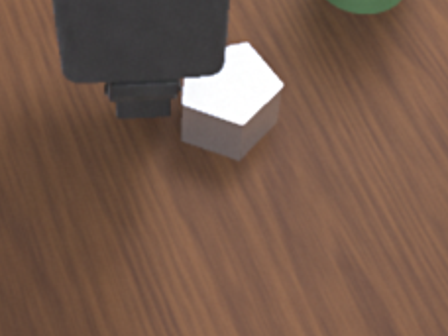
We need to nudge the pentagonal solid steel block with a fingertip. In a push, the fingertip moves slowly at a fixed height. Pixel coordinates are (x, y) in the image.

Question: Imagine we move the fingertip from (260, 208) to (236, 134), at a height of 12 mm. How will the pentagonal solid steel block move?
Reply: It slides along with almost no turn.

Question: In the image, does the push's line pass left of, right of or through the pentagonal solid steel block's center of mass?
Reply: Through it
